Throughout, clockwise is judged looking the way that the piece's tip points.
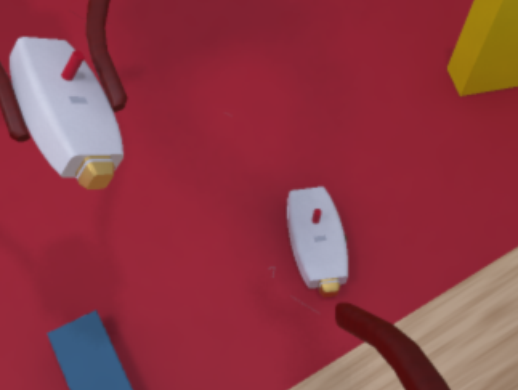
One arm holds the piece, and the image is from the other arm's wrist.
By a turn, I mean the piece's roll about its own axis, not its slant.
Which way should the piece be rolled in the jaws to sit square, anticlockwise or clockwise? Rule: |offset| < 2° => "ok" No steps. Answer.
clockwise
